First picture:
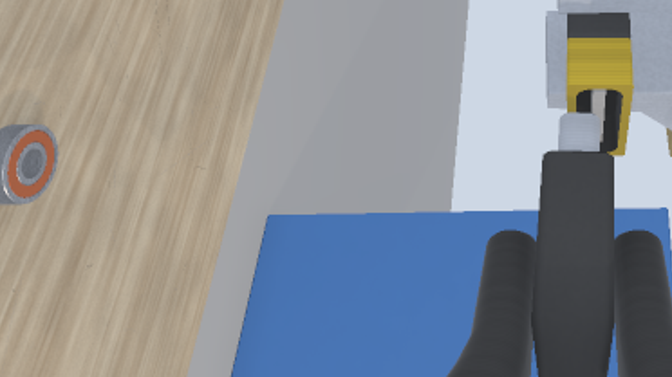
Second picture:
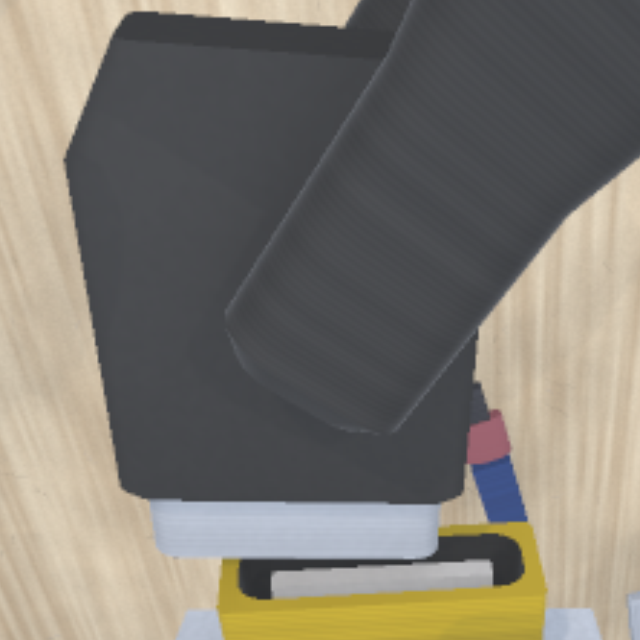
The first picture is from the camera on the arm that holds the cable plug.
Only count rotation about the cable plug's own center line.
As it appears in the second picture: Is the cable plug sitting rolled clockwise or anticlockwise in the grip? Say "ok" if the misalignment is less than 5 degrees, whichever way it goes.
ok
